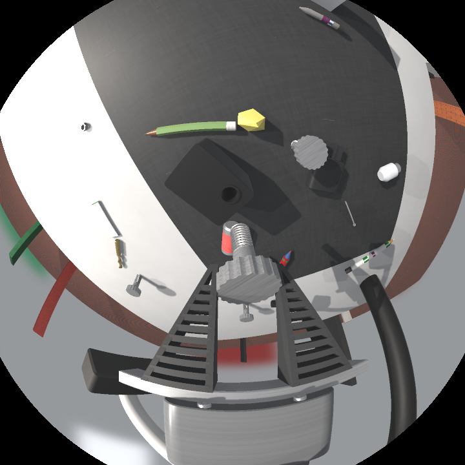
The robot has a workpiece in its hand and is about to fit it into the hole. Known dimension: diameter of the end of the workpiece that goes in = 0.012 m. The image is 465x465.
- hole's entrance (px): (229, 194)
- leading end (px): (239, 230)
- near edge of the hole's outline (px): (229, 187)
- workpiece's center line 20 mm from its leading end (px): (244, 256)
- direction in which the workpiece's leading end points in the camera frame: [-0.07, -0.67, 0.74]
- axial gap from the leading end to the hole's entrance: 39.8 mm
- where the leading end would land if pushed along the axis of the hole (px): (237, 200)
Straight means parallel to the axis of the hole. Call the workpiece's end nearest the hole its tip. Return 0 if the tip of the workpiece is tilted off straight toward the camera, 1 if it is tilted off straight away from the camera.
0
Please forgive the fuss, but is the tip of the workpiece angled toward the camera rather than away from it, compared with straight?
Yes
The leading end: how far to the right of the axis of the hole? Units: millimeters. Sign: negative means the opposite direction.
+6.2
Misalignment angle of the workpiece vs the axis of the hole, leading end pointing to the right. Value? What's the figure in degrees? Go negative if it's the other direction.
-4
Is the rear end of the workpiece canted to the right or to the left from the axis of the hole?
right
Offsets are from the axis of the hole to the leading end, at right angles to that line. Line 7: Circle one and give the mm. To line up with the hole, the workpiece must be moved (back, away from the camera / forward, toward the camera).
Forward, toward the camera, 4.9 mm
